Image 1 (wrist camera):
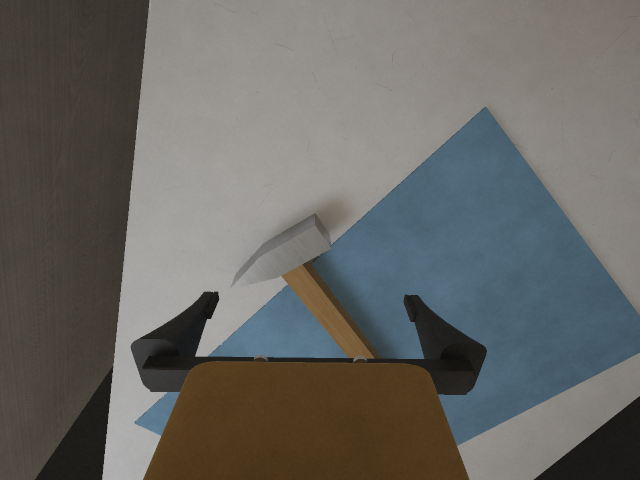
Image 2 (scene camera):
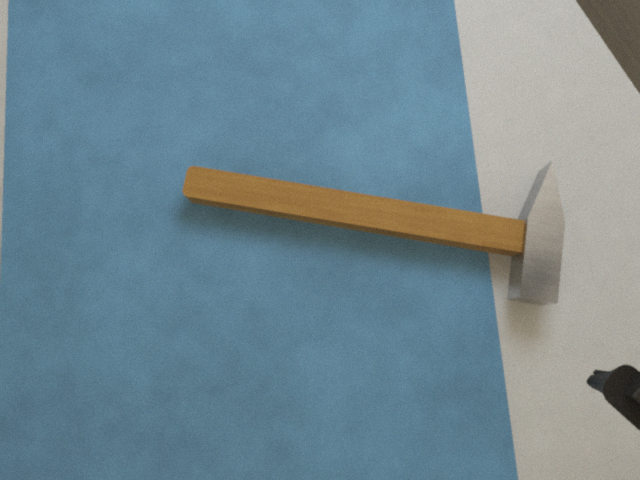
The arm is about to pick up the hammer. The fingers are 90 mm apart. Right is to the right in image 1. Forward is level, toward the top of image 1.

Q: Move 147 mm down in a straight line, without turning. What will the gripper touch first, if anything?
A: The table
